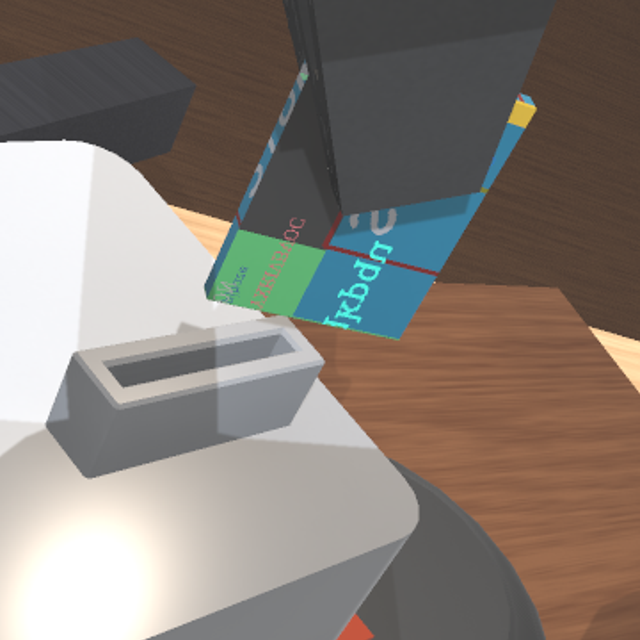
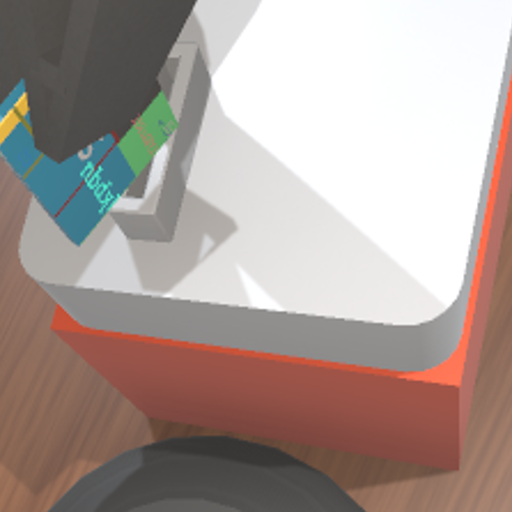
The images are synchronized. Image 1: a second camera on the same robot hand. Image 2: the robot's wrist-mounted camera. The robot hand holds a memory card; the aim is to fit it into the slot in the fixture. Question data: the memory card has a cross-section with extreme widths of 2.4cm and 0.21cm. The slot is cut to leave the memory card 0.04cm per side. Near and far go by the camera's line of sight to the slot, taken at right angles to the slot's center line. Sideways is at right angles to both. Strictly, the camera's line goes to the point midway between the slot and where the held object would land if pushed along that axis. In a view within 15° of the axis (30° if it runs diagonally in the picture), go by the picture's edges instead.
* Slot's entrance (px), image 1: (208, 355)
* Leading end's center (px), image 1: (304, 315)
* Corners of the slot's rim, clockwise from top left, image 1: (107, 363), (282, 330), (298, 348), (124, 384)
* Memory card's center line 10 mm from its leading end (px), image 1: (340, 246)
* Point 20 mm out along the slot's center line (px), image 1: (280, 206)
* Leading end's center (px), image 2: (124, 183)
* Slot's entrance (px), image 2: (151, 125)
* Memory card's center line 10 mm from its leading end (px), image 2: (103, 150)
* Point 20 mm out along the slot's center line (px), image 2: (111, 49)
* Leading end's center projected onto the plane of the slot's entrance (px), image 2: (131, 195)
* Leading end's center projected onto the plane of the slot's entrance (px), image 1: (290, 340)
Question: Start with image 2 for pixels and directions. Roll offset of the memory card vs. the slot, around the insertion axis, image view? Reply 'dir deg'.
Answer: cw 27
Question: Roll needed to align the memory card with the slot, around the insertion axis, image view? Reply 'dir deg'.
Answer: ccw 27
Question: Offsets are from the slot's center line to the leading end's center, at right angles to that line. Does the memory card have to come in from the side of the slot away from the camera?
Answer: No
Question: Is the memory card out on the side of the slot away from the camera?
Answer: No
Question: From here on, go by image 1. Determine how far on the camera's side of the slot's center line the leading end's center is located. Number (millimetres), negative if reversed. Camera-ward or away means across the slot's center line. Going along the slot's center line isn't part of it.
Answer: -10
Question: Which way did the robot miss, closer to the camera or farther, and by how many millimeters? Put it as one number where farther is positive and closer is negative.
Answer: +10 mm
